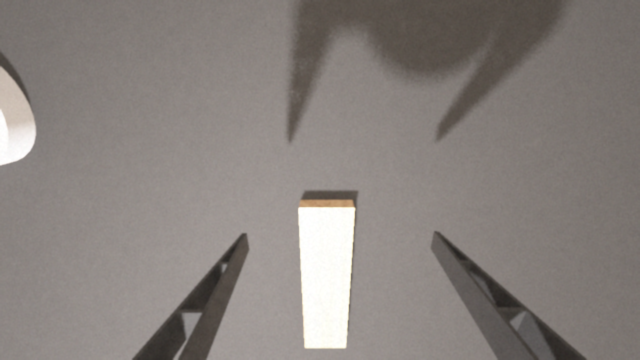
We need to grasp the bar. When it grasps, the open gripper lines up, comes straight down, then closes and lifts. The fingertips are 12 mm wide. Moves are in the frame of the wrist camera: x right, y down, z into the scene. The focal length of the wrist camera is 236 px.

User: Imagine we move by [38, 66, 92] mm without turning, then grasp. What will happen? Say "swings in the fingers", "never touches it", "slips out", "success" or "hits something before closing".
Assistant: hits something before closing

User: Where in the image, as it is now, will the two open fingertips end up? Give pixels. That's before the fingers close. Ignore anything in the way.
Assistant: [316, 285] and [426, 284]

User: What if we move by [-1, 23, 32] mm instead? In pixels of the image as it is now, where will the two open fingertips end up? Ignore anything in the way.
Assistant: [261, 261] and [409, 260]

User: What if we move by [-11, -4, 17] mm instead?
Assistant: [239, 227] and [403, 226]
